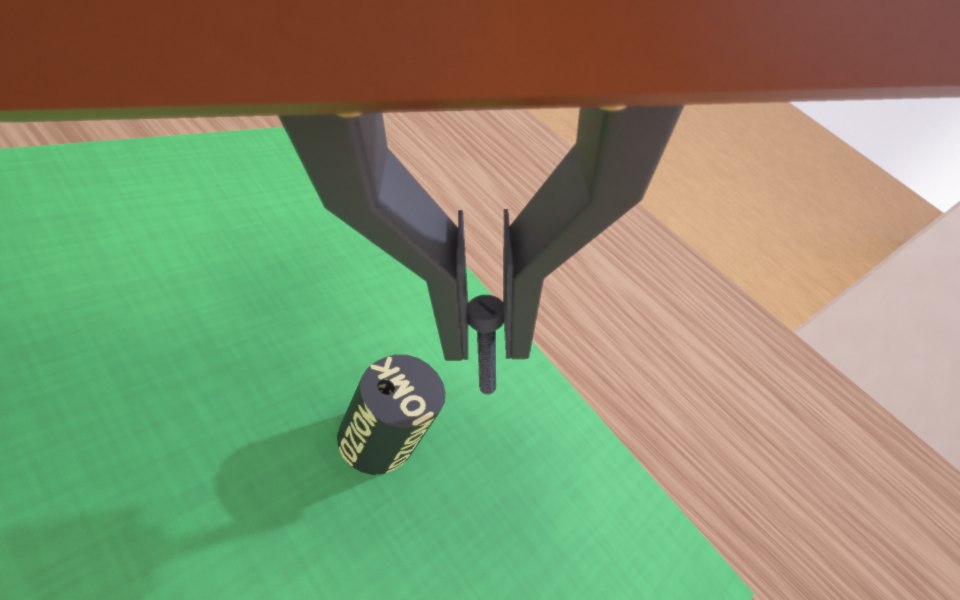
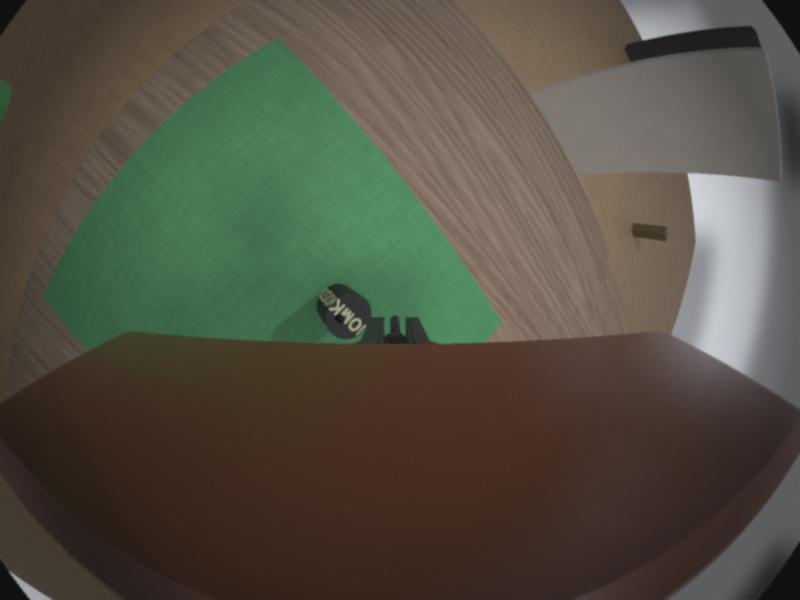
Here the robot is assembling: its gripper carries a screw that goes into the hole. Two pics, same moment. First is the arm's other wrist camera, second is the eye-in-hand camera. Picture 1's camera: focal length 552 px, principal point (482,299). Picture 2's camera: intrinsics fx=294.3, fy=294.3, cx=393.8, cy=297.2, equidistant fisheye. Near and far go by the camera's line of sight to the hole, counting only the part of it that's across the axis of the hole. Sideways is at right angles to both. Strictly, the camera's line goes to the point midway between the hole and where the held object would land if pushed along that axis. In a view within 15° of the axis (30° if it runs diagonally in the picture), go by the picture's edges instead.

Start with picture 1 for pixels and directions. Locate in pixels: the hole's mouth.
(386,386)
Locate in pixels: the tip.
(487,387)
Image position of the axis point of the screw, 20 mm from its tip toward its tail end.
(486,344)
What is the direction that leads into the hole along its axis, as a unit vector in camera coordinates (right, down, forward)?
[-0.39, 0.64, 0.66]
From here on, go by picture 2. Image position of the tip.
(394,319)
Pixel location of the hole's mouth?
(339,318)
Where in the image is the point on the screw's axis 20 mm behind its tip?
(395,333)
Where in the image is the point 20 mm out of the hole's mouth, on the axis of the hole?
(350,330)
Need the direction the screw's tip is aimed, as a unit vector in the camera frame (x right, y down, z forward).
[0.00, -0.24, 0.97]
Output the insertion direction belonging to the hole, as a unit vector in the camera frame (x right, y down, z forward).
[-0.41, -0.21, 0.89]
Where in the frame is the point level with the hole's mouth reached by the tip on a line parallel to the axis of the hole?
(386,313)
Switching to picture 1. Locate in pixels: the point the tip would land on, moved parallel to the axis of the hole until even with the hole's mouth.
(473,407)
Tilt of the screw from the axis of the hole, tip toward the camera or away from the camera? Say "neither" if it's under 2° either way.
Away
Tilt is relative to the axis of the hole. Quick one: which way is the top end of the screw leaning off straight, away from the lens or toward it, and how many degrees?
Toward the lens, 11°
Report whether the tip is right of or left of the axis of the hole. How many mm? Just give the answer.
25 mm right
